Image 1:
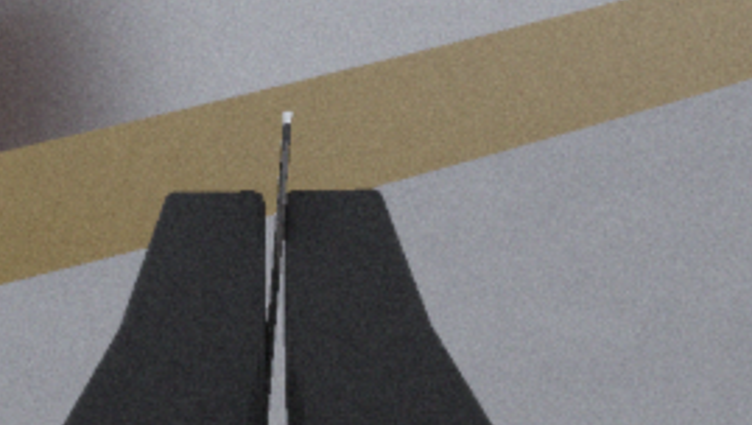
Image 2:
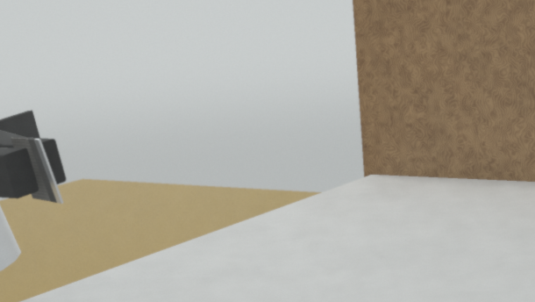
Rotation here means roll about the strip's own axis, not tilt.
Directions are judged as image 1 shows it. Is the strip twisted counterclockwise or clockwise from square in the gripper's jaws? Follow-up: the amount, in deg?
Clockwise, 5°
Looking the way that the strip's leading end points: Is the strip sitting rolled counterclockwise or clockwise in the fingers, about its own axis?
Clockwise
